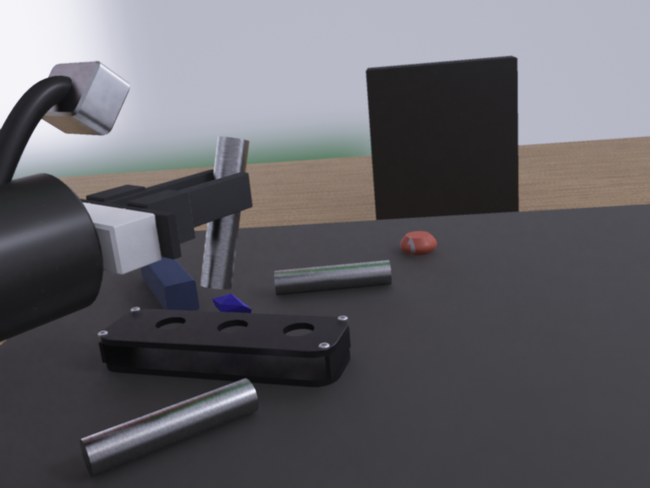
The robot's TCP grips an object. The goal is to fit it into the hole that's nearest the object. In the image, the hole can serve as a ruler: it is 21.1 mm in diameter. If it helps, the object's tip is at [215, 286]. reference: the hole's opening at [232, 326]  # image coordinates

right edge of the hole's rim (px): [248, 323]
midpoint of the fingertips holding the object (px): [231, 187]
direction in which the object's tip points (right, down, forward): [-0.13, 0.99, 0.04]
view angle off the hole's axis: 67.0°
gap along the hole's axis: 32.4 mm
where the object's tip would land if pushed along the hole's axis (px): [222, 332]
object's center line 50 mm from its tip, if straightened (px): [205, 212]
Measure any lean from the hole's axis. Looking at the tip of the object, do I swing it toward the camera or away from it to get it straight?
Away
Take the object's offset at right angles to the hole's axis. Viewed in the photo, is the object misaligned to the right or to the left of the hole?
Left
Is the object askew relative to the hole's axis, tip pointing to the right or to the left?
left
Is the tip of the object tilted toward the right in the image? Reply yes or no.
no
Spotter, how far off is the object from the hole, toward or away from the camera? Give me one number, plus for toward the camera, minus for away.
+7.6 mm
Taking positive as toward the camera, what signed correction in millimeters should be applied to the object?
-7.6 mm
